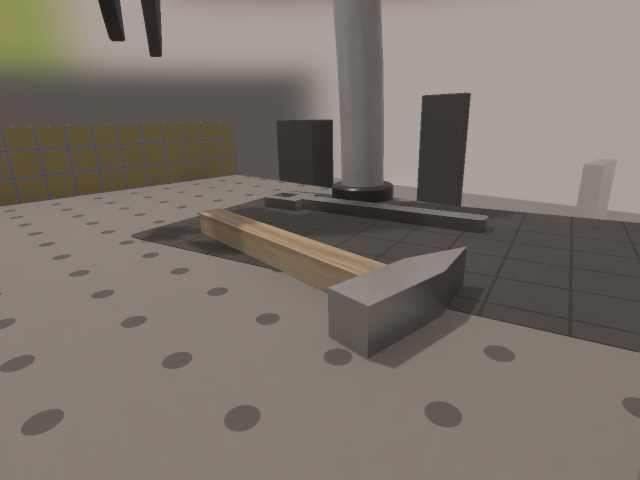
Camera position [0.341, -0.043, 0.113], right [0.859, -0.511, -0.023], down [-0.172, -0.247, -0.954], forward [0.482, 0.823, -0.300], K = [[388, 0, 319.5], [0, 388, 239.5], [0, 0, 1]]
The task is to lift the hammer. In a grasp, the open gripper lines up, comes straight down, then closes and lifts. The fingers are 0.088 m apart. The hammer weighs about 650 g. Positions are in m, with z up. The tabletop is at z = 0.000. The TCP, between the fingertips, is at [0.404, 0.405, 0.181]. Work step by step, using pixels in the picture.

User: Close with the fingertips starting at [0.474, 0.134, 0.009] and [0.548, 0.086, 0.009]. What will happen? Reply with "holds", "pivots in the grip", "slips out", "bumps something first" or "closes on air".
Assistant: Open fingertips: [363, 293] and [507, 292]
Their height above the table: 0.009 m
Way in: a finger hits the hammer at [360, 276].
Answer: bumps something first
